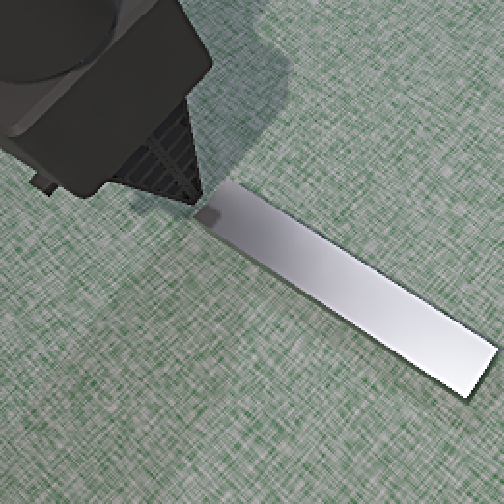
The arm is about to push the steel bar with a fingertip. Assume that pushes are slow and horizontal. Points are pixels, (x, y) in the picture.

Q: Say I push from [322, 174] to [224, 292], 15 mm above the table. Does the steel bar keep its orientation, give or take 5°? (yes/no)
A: no
